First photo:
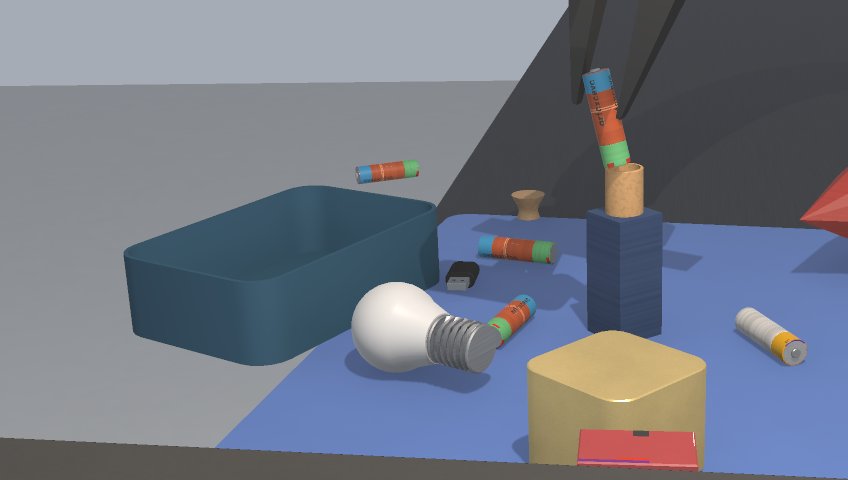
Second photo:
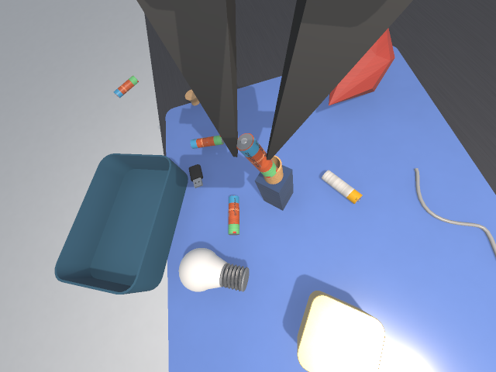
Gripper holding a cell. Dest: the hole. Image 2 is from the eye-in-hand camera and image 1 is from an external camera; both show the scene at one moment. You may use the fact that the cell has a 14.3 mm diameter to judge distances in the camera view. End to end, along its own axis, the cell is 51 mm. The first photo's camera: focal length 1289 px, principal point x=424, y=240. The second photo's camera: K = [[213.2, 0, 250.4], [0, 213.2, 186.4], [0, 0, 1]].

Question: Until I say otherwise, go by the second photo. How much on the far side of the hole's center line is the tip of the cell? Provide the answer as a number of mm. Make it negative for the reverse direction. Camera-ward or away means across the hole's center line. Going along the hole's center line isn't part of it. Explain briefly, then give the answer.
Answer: The second photo: leading end at x=269, y=170, hole at x=270, y=164
The first photo: leading end at x=617, y=164, hole at x=624, y=167
Let g be the gap along the axis, d the offset away from the second photo's camera, and s the offset to the right in the second photo
s ≈ -2.3 mm
In the second photo it looks -5.2 mm out along the axis: 0.47 g + 0.88 d + 0.01 s = -5.2
In the first photo it looks 1.3 mm out along the axis: 0.97 g + 0.25 d - 0.04 s = 1.3
Solving: g = 3.2 mm, d = -7.6 mm
=> -7.6

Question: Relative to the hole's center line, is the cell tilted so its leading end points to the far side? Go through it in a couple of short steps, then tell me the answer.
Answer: Leading end at x=269, y=170
50 mm back along its center line: x=244, y=141
If it were straight, that would be at x=261, y=139
The difference has a component of 3.5 px to the far side
At about 1.2 px/mm, that's 3.5 / 1.2 = 2.9 mm
Its top leans asin(2.9 / 50) = 3° that way, so its leading end points to the near side
=> No

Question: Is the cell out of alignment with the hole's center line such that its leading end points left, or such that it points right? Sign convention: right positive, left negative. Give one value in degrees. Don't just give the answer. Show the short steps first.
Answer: Leading end at x=269, y=170
50 mm back along its center line: x=244, y=141
If it were straight, that would be at x=261, y=139
The difference has a component of 17.1 px left
At about 1.44 px/mm, that's 17.1 / 1.44 = 11.9 mm
Its top leans asin(11.9 / 50) = 14° that way, so its leading end points right
=> 14
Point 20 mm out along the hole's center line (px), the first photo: x=624, y=130
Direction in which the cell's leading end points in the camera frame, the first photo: [0.26, 0.95, 0.17]
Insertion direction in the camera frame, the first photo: [0.05, 0.95, 0.30]
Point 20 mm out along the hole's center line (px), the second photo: x=268, y=153
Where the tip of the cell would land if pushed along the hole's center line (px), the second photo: x=270, y=172
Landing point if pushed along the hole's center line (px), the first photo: x=617, y=170

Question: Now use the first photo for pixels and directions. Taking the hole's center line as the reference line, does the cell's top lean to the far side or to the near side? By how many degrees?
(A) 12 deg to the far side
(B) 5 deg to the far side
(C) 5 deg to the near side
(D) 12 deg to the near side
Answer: B

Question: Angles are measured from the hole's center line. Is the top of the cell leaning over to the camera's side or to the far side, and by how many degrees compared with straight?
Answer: To the far side, 5 degrees.

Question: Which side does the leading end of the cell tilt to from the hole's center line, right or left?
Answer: Right

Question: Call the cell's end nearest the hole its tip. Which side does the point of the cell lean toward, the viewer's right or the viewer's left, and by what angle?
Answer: The viewer's right, 13°
